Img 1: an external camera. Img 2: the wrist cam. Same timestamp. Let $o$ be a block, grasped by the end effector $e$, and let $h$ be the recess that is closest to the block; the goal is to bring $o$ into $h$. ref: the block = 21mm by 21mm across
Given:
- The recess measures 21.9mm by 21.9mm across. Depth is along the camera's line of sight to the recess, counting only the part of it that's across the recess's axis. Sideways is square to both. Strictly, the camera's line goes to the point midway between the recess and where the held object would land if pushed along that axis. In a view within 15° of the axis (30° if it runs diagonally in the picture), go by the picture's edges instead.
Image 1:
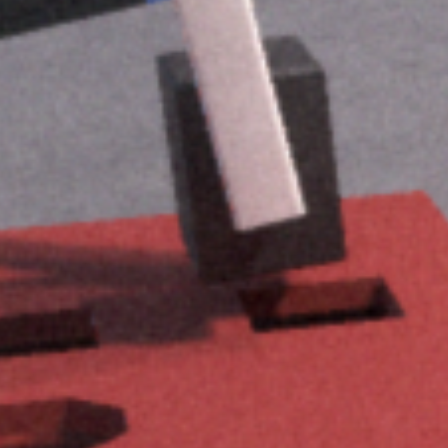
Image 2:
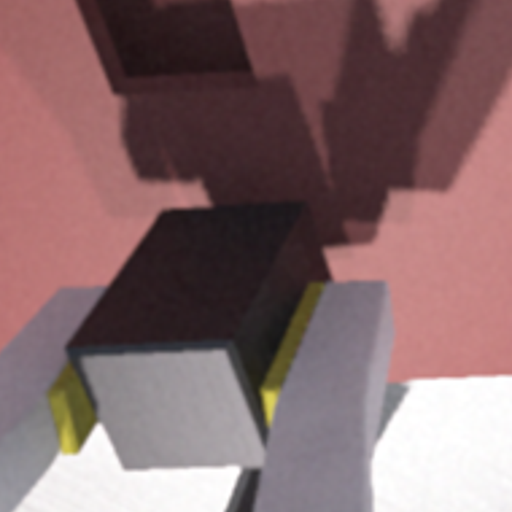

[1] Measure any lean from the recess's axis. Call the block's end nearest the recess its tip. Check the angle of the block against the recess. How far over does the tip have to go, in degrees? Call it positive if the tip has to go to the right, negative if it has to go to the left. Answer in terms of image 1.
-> -3°

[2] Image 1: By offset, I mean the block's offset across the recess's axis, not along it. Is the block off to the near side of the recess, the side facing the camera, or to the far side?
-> far

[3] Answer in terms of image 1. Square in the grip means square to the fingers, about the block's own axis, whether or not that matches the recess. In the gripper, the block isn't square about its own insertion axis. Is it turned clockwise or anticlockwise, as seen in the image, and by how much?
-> anticlockwise, 6°

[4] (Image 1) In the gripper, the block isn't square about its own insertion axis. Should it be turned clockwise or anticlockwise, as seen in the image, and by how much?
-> clockwise, 6°

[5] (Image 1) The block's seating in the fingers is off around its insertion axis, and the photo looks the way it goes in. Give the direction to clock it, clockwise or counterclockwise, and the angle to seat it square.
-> clockwise, 6°

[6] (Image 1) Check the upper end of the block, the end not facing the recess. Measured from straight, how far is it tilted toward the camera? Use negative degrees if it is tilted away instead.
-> 3°

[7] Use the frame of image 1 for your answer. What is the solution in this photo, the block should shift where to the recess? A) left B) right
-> B

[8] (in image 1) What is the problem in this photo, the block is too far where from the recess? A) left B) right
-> A
